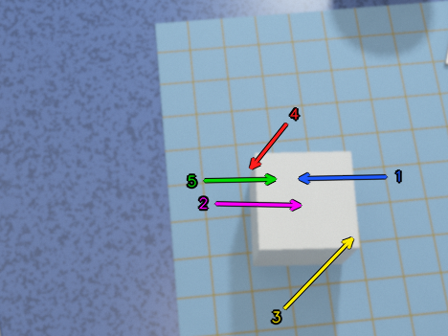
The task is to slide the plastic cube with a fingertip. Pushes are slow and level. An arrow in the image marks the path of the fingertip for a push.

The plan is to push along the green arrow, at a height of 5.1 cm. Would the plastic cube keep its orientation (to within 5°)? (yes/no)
no
